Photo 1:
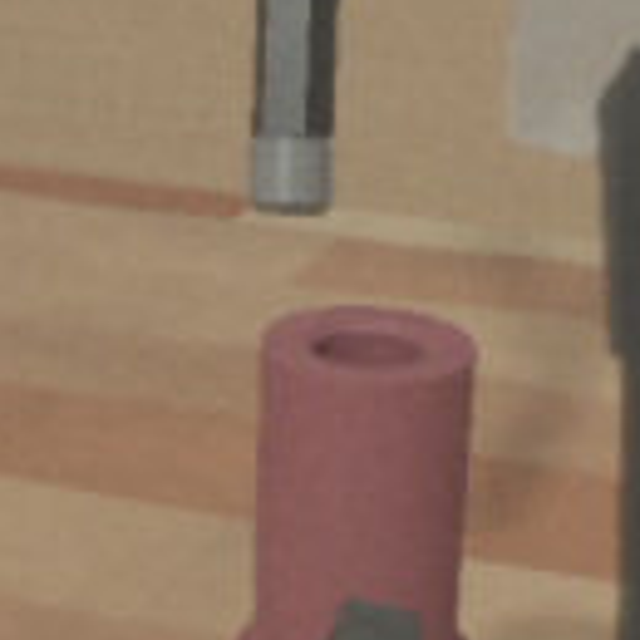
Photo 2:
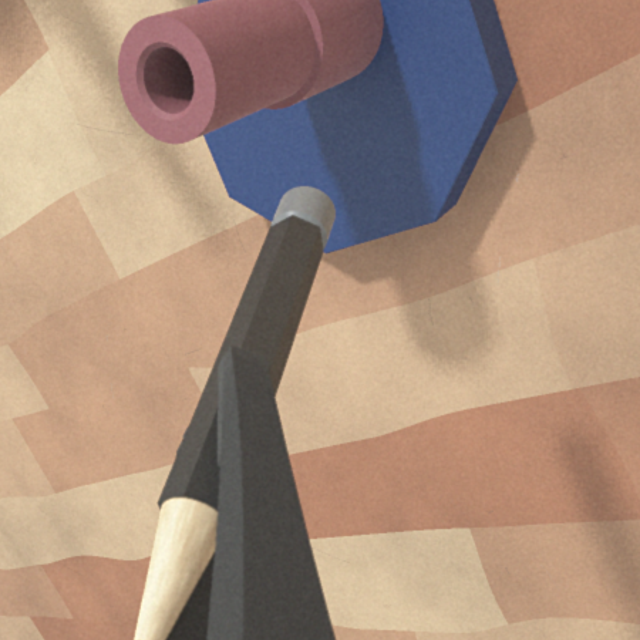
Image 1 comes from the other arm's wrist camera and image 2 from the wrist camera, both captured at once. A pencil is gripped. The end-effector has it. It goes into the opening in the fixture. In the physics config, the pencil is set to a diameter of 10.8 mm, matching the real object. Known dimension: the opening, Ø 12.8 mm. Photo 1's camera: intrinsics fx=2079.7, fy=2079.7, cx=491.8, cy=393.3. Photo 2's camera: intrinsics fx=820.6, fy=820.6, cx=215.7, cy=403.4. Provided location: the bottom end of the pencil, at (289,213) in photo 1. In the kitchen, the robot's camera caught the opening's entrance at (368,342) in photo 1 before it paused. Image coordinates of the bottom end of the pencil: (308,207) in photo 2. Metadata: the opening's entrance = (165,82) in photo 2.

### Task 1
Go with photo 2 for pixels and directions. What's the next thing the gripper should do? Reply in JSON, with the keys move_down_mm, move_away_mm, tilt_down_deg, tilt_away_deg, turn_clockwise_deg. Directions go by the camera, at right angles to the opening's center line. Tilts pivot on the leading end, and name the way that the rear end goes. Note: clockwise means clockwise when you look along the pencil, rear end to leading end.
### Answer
{"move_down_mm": -33.0, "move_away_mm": 21.9, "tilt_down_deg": -21, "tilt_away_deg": 8, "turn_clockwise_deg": 0}
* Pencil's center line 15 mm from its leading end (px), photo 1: (293,97)
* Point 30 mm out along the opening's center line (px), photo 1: (381,82)
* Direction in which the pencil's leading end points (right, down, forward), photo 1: [-0.04, 1.00, 0.00]
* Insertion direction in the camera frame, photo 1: [-0.07, 0.92, 0.38]
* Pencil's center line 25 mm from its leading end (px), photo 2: (276,293)
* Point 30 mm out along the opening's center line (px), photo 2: (61,118)
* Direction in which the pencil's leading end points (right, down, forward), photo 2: [0.29, -0.74, 0.61]
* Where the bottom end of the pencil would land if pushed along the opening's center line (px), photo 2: (315,203)
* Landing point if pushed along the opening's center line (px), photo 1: (288,233)
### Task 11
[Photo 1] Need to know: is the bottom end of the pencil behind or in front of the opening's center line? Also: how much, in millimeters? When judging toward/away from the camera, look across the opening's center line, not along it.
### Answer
Behind, 38.3 mm
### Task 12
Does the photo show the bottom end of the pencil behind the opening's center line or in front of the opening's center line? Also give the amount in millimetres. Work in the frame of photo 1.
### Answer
Behind, 38.3 mm
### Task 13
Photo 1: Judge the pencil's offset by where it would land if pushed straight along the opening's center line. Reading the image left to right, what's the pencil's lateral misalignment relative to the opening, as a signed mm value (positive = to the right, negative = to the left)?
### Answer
-10.2 mm
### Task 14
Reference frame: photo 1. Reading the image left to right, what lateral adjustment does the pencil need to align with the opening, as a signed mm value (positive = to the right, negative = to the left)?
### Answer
+10.2 mm
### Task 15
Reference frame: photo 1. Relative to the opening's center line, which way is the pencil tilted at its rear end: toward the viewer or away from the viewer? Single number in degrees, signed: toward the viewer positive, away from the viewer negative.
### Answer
-22
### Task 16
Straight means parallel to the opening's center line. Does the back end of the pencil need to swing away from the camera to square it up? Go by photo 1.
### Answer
No
